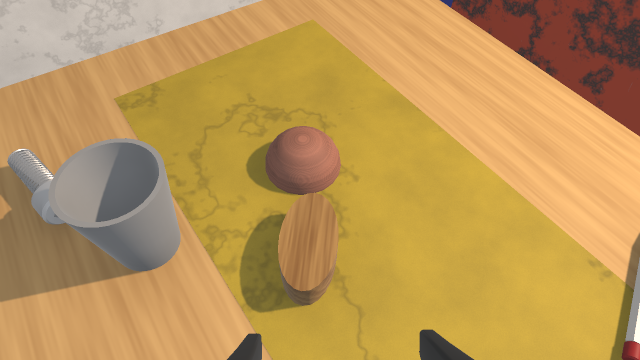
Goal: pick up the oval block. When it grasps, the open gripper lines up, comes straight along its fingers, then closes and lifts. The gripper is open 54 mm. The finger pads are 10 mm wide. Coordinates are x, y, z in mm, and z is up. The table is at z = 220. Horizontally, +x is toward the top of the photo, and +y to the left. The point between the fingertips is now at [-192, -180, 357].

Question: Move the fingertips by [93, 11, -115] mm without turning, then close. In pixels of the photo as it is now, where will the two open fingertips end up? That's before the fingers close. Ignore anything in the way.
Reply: [273, 253] and [351, 252]

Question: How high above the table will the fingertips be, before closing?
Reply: 22 mm

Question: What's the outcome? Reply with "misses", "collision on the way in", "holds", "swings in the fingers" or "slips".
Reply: holds
